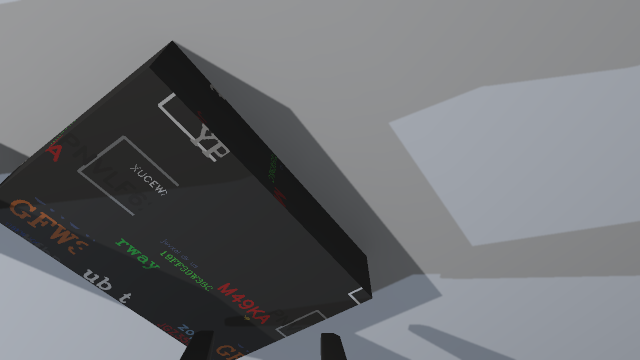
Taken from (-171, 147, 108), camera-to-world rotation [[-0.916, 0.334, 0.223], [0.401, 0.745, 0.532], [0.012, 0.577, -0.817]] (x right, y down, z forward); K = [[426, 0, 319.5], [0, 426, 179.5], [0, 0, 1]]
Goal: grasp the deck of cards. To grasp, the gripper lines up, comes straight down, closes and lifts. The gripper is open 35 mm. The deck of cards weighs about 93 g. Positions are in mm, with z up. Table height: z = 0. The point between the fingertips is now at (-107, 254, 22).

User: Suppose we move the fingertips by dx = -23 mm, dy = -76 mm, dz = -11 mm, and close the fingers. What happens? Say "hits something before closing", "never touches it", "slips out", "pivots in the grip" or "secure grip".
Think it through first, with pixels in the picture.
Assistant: Open fingertips: (136, 99) and (281, 105)
Their height above the table: 12 mm
Way in: a finger hits the deck of cards at (123, 103).
Answer: hits something before closing

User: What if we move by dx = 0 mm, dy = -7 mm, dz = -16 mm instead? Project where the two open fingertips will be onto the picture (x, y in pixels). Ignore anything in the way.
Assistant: (212, 282) and (312, 285)
